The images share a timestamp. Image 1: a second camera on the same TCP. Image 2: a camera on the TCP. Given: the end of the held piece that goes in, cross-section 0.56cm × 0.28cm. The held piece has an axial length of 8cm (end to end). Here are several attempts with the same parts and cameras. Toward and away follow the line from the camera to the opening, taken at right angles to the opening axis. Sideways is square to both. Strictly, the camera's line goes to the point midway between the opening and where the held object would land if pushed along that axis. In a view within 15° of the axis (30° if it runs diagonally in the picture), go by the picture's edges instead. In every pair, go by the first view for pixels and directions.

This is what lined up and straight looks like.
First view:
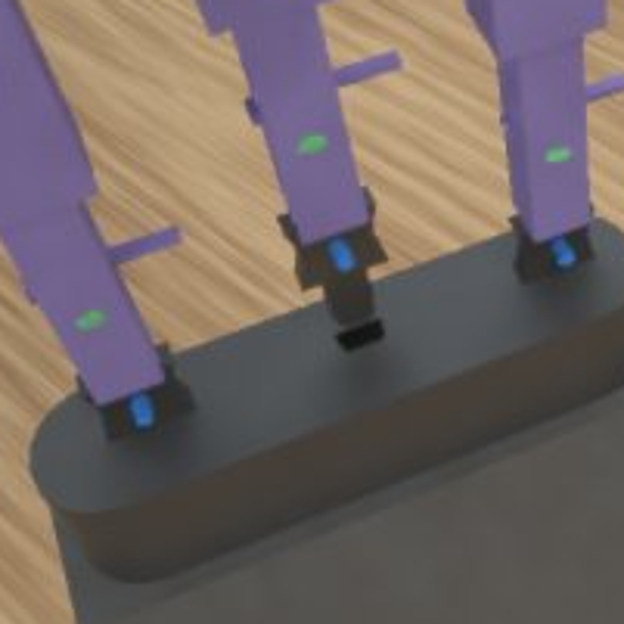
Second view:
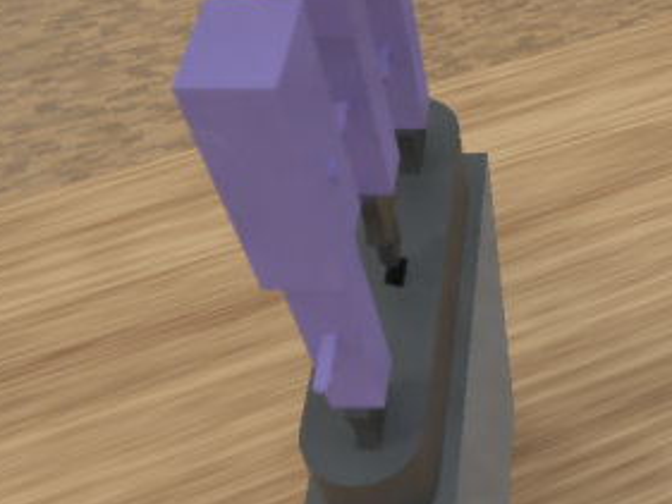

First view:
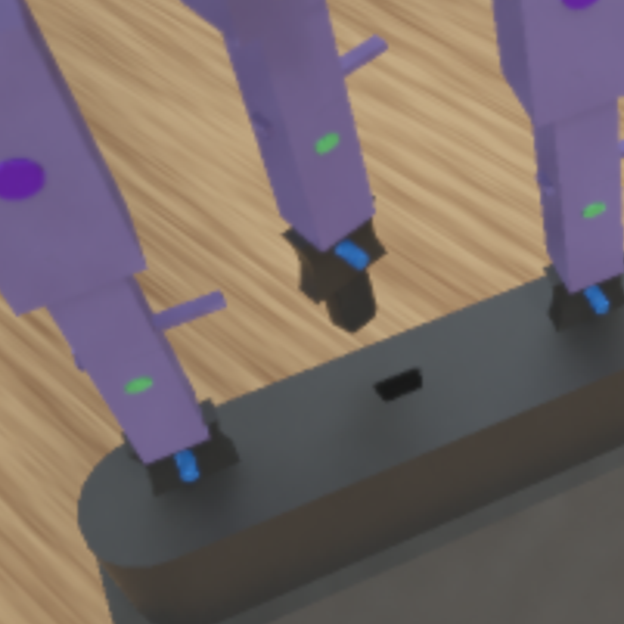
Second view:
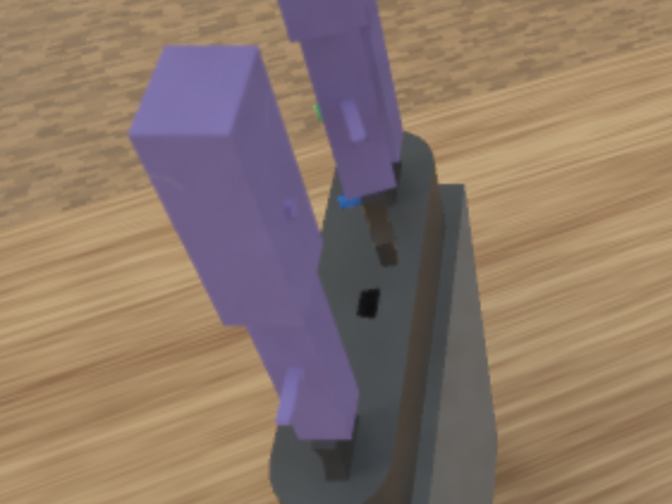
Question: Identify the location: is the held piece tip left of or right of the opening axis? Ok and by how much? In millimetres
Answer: left, 2.5 mm

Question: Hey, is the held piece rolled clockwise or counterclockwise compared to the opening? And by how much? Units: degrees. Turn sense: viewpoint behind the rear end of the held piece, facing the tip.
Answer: counterclockwise, 20.9 degrees

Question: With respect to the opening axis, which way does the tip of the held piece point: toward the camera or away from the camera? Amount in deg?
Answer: toward, 0.3 degrees

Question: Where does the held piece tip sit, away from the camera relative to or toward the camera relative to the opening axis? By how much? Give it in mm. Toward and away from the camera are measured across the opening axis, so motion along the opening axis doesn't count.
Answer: away, 4.1 mm
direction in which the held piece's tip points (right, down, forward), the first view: [0.00, 0.63, 0.78]

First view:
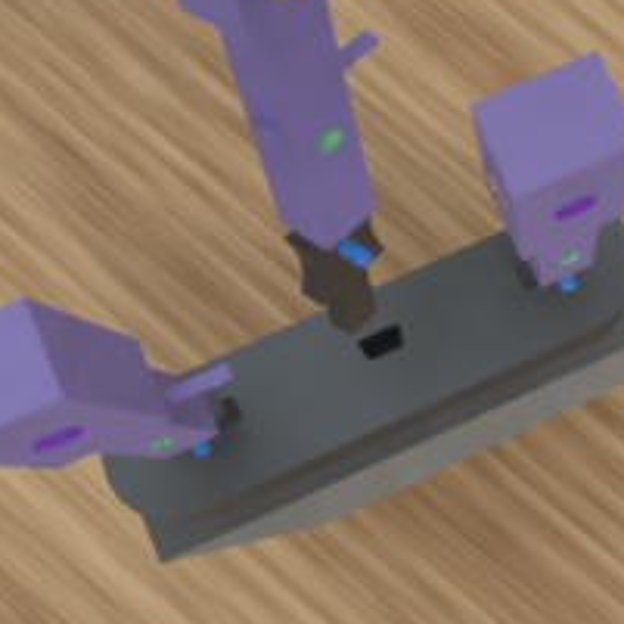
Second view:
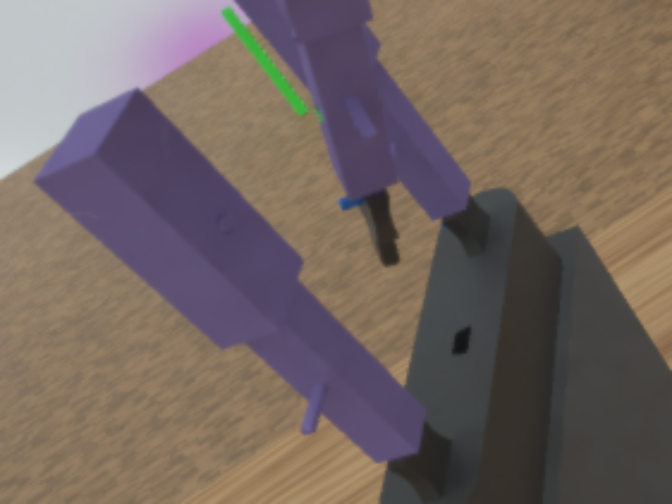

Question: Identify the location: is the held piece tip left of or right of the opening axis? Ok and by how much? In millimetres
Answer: 0.0 mm

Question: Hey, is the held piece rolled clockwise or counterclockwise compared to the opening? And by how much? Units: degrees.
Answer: counterclockwise, 28.2 degrees

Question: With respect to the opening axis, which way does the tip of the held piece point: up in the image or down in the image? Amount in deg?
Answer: down, 28.4 degrees

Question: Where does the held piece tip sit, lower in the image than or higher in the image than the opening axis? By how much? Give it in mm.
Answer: 0.0 mm
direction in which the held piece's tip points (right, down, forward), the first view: [0.00, 0.63, 0.78]

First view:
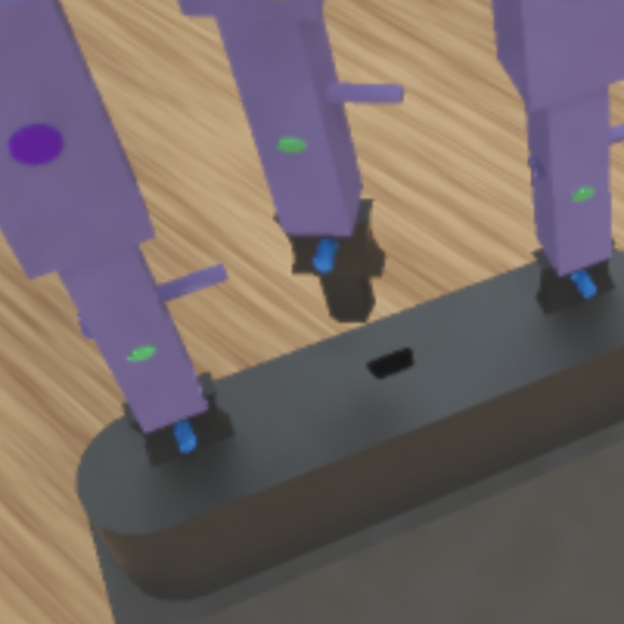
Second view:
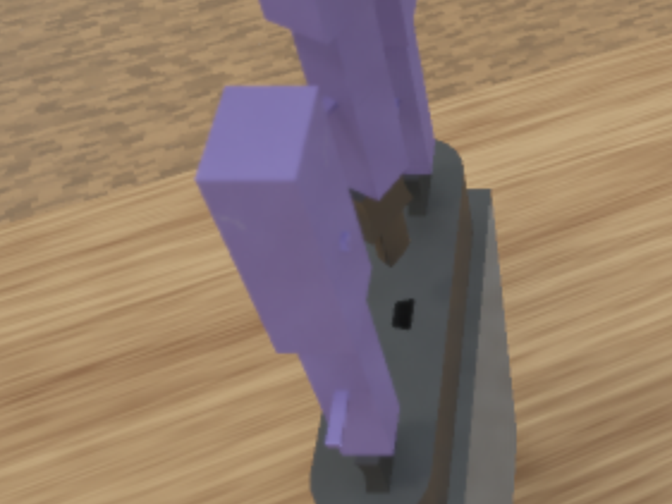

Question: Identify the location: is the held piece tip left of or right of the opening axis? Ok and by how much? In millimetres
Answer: left, 3.0 mm

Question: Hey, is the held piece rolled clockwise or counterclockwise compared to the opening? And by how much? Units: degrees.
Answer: clockwise, 28.6 degrees

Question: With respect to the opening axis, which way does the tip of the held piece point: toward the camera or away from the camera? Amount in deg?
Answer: 0.0 degrees

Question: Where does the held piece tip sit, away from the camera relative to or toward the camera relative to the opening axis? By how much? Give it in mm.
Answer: toward, 0.3 mm
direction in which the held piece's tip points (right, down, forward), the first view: [0.00, 0.63, 0.78]

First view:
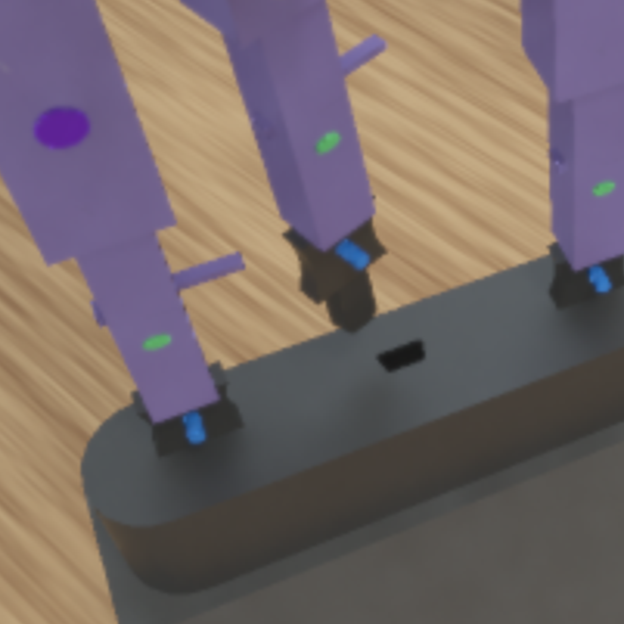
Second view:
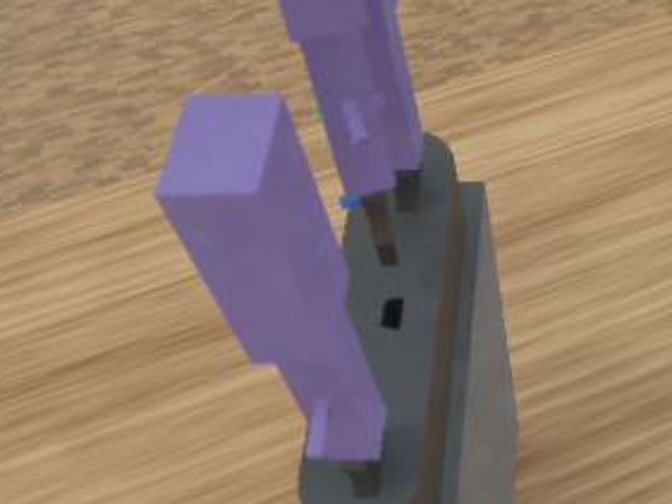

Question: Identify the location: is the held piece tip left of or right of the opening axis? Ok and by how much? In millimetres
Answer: left, 4.4 mm

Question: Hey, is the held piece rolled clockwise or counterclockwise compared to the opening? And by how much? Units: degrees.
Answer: counterclockwise, 21.6 degrees

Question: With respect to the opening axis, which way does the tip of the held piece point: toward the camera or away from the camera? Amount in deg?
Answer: toward, 0.6 degrees

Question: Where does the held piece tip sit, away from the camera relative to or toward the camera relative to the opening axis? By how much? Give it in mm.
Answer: toward, 0.4 mm
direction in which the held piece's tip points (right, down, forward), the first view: [0.00, 0.63, 0.78]

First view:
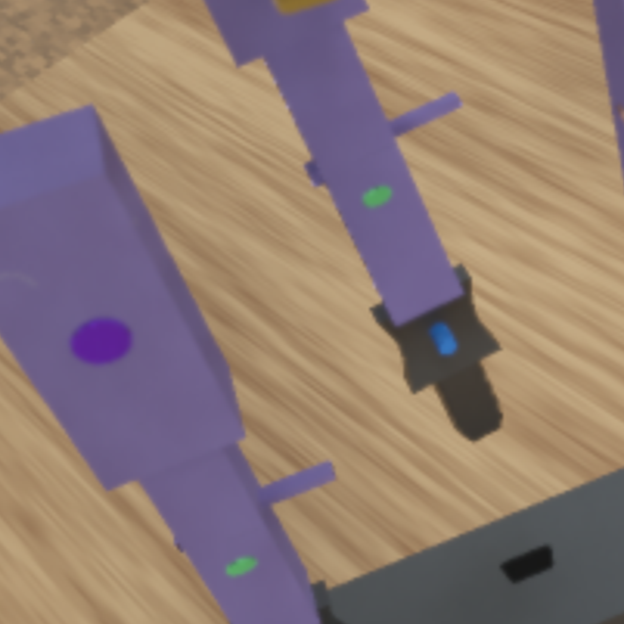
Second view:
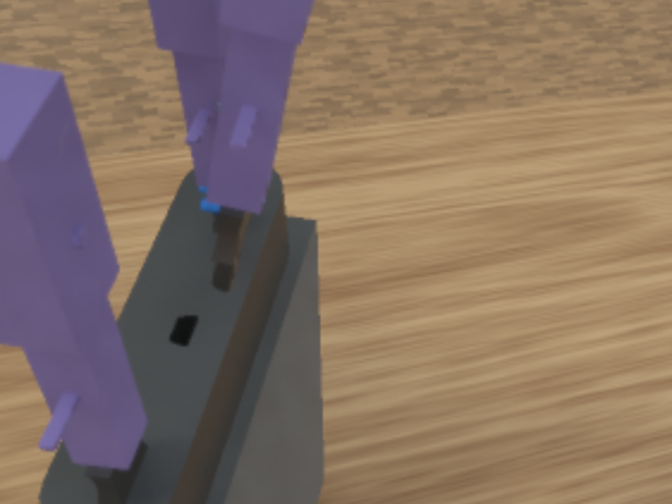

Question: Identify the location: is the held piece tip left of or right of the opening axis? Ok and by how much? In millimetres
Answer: left, 0.1 mm

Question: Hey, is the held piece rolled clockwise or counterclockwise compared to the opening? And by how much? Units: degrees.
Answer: counterclockwise, 4.0 degrees

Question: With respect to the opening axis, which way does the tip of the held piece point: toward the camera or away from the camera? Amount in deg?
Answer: toward, 10.5 degrees

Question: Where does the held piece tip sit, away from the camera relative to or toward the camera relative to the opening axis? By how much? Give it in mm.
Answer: away, 8.0 mm
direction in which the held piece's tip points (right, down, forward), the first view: [0.26, 0.78, 0.56]
